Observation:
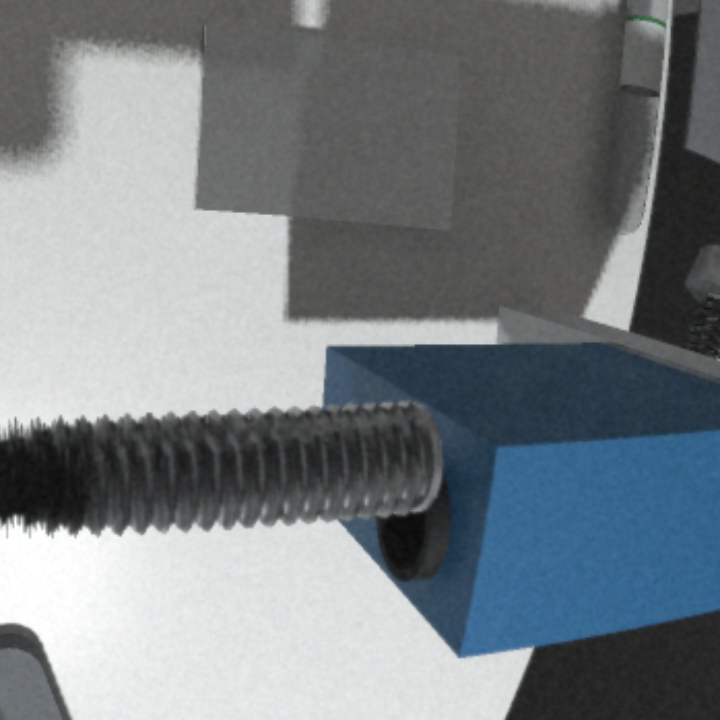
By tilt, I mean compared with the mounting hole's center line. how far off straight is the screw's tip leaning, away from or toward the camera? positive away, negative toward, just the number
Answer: +3°

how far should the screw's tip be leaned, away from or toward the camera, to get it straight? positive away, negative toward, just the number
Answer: -3°

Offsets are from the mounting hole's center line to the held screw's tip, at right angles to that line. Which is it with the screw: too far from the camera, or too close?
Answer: Too close to the camera, 15.8 mm.

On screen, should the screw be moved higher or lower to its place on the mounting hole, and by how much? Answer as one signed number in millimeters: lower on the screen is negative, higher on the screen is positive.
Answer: -10.5 mm
